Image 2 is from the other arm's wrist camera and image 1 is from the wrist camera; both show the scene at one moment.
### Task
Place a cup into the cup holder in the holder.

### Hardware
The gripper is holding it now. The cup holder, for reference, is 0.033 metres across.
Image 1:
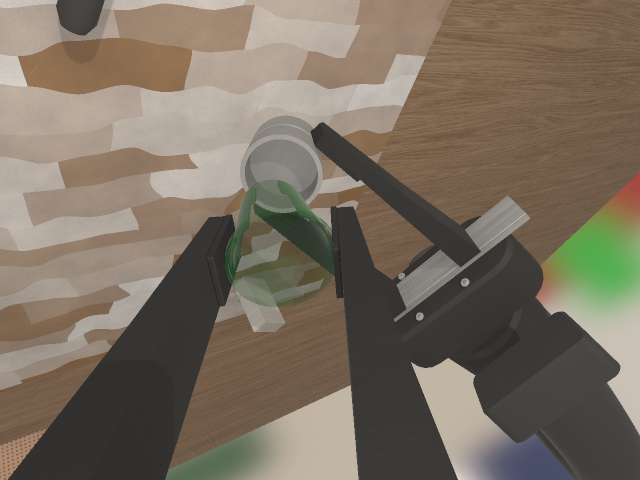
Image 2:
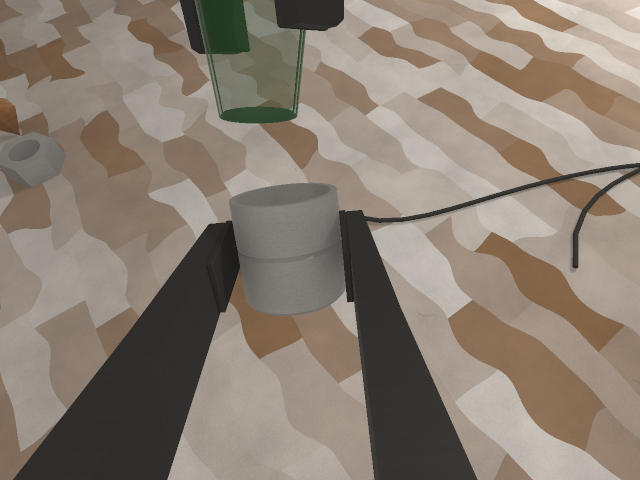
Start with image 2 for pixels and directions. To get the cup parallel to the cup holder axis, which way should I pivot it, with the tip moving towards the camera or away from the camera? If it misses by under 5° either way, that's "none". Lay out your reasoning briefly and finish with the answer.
If it were straight, the cup would be seen about 90° from end-on
It's seen about 80° from end-on
Its tail end leans 90 - 80 = 10° towards the camera, so its tip points away from the camera
Answer: Towards
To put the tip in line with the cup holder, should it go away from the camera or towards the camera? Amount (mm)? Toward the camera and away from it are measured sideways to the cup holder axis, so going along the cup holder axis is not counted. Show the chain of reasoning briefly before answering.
Image 2: tip at (258, 115), cup holder at (283, 193)
Image 1: tip at (272, 208), cup holder at (281, 175)
Let g be the gap along the axis, d the offset away from image 2's camera, and s the offset to the right in image 2
s ≈ -4.5 mm
In image 2 it looks 25.8 mm out along the axis: 0.98 g + 0.19 d = 25.8
In image 1 it looks -0.5 mm across the axis (right is positive): -0.94 d + 0.34 s = -0.5
Solving: g = 26.5 mm, d = -1.1 mm
Answer: 1.1 mm away
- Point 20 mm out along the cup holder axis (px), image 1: (277, 192)
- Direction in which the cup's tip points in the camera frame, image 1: [-0.20, -0.48, 0.85]
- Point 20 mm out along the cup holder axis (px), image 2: (275, 134)
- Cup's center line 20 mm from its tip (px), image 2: (255, 47)
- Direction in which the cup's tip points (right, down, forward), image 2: [-0.01, 0.90, 0.44]
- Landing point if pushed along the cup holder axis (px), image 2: (270, 196)
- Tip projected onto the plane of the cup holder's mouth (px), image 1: (278, 184)
